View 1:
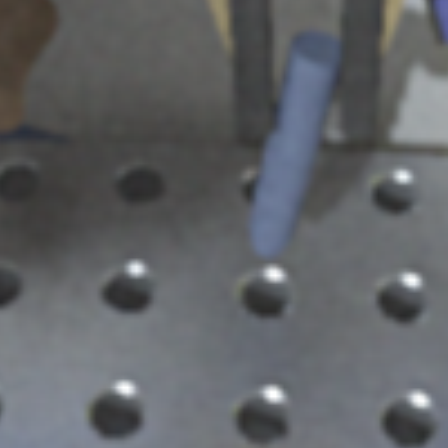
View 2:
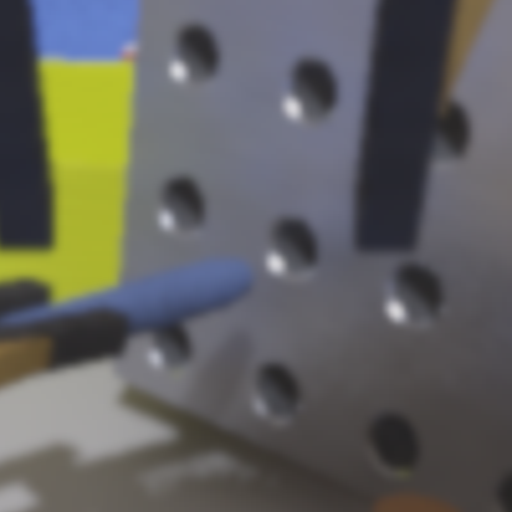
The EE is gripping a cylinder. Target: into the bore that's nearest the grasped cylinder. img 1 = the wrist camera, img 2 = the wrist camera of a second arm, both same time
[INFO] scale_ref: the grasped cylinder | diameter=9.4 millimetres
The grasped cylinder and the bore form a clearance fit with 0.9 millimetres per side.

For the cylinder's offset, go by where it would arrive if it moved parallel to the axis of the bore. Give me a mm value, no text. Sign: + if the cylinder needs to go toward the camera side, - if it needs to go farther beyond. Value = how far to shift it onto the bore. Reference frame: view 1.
3.0
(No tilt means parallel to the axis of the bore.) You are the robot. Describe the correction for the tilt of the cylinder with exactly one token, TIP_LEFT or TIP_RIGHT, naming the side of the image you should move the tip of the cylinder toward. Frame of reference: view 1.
TIP_RIGHT
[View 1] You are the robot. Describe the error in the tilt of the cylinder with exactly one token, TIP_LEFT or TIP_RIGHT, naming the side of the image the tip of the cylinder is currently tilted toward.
TIP_LEFT
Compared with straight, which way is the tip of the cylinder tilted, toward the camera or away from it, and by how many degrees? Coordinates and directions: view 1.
Toward the camera, 5.9°
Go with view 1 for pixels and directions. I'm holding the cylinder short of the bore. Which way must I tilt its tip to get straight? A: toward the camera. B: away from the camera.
B
